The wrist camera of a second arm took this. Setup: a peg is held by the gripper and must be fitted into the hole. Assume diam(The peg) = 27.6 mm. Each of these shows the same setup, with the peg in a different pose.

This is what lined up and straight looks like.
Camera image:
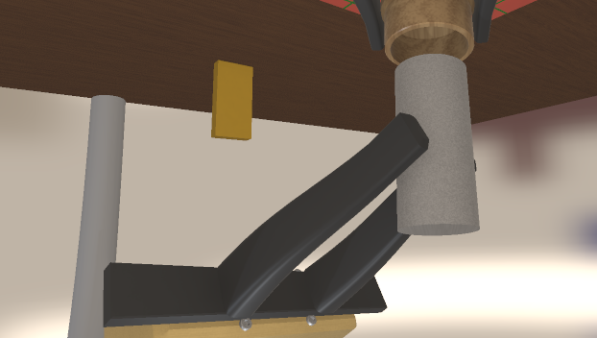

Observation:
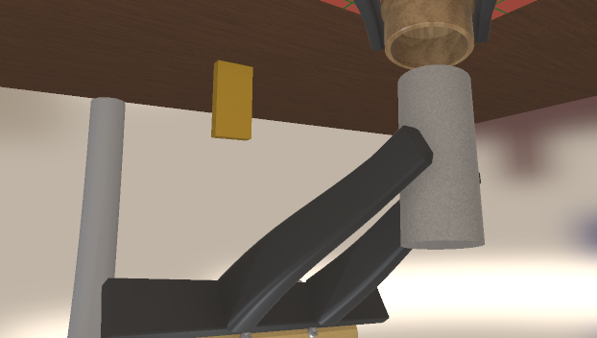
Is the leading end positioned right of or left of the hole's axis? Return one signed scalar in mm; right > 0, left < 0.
1

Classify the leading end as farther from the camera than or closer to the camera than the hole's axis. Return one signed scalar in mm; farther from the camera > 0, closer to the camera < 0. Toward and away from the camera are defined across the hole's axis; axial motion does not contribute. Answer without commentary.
-1

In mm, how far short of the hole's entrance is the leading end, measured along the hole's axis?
15 mm

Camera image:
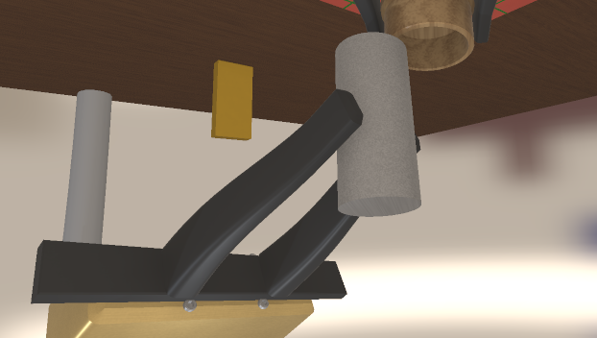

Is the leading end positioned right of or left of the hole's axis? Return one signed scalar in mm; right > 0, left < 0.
-23

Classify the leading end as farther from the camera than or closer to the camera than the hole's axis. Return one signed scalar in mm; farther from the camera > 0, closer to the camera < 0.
-4

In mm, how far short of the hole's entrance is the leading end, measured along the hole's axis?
4 mm

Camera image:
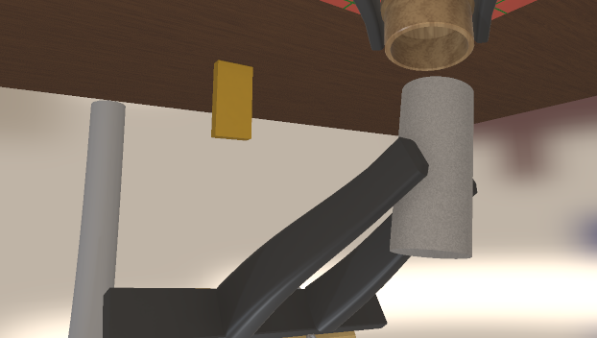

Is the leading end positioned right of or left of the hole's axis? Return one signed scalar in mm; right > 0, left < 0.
2

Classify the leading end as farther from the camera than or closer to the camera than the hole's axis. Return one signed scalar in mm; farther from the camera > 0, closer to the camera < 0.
3

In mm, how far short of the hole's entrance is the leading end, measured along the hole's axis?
18 mm

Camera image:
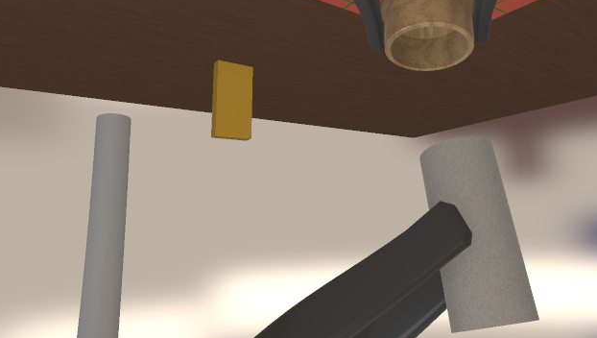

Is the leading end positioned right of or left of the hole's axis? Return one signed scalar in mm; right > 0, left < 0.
8

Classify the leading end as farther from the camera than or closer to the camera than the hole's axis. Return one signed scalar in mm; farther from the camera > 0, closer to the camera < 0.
8

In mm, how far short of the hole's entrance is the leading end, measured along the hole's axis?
41 mm

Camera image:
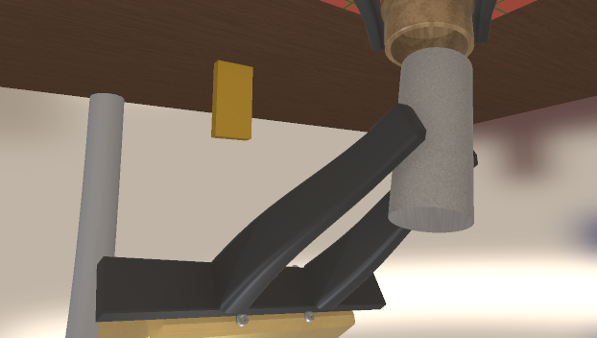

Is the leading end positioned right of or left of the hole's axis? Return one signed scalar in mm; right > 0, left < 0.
2

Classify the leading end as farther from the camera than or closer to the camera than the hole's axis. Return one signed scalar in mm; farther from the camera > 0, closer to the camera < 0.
1

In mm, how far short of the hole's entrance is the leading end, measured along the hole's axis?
9 mm

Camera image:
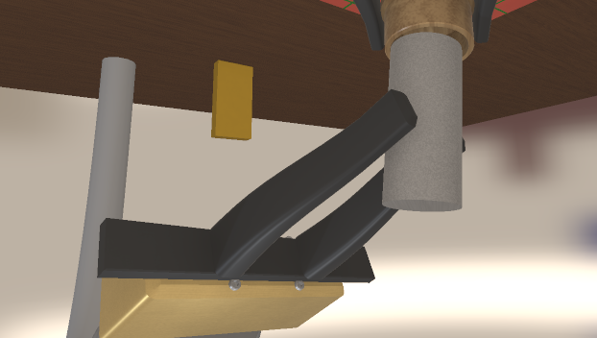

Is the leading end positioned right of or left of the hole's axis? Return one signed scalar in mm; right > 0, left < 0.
-1

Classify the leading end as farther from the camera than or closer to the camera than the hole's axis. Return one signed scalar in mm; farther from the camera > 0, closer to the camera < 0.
-3

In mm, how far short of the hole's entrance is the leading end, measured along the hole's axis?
2 mm

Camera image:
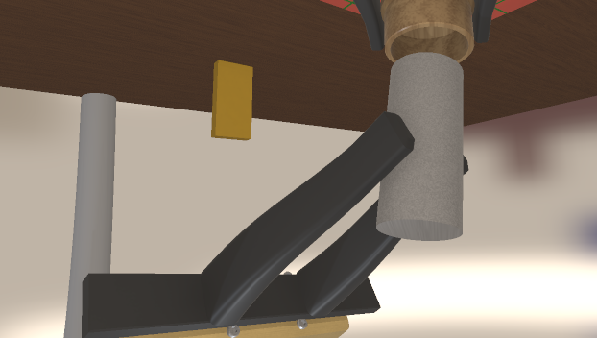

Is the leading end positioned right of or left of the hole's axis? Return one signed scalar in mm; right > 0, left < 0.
-1

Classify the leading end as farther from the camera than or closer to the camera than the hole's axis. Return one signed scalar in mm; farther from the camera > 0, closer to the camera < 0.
-2

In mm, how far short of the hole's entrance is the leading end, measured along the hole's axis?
12 mm
